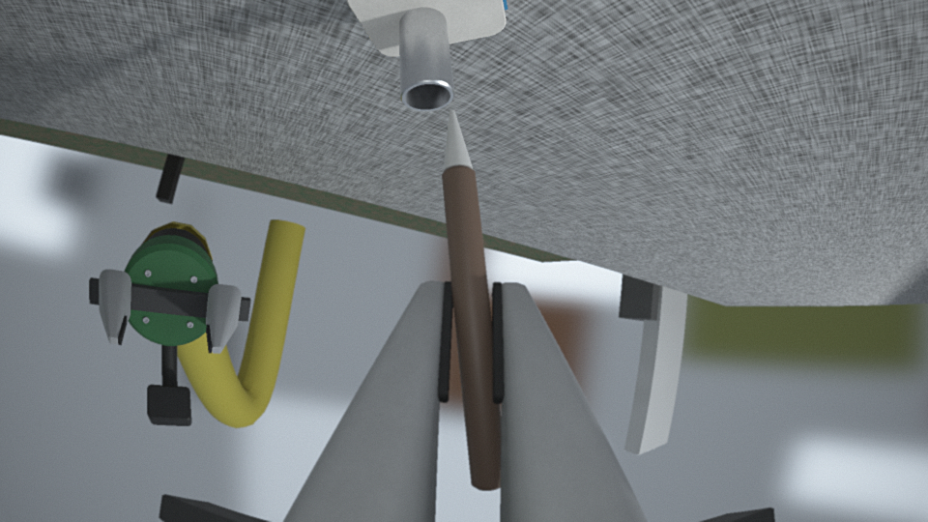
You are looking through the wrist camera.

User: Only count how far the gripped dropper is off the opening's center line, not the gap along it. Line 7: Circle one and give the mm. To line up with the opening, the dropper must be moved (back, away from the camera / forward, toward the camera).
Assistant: Back, away from the camera, 5.3 mm
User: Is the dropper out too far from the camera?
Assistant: No
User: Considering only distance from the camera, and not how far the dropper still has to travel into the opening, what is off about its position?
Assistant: It is too close to the camera
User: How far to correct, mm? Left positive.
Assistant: 6.2 mm
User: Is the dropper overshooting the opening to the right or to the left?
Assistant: right
